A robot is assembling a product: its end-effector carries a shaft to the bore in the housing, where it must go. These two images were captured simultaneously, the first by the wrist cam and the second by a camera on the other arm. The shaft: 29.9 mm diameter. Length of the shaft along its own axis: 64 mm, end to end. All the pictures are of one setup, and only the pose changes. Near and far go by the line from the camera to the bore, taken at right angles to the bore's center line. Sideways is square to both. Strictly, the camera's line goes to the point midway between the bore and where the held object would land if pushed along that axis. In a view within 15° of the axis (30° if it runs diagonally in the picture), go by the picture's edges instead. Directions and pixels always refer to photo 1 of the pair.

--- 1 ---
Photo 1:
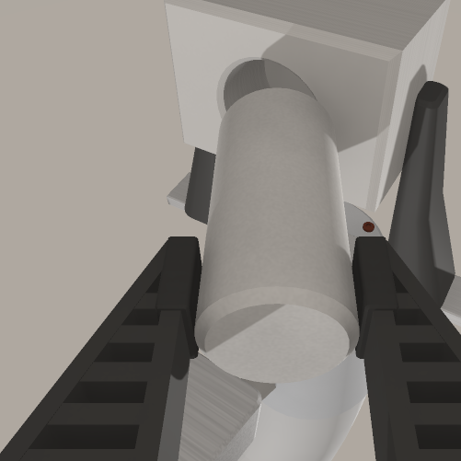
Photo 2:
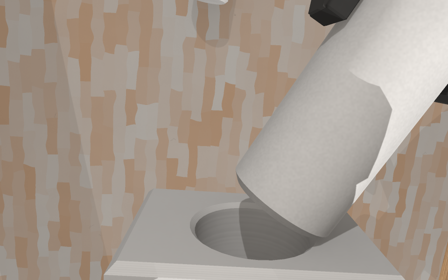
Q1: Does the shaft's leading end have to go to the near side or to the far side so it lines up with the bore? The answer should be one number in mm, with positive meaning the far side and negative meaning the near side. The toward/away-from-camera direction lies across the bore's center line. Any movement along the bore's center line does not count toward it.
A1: 4.0

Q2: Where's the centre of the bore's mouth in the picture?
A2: x=268, y=116

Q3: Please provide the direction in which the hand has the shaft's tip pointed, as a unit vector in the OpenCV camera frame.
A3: [0.00, -0.71, 0.71]

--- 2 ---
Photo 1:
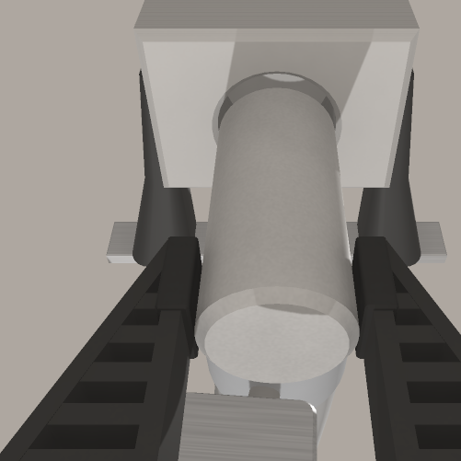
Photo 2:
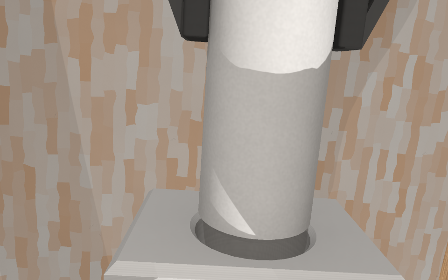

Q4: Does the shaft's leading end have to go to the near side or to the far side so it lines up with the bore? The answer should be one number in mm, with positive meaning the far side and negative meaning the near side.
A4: 0.0

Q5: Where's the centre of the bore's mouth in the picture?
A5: x=276, y=129

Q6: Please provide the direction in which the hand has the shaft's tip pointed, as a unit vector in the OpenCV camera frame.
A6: [0.00, -0.71, 0.71]
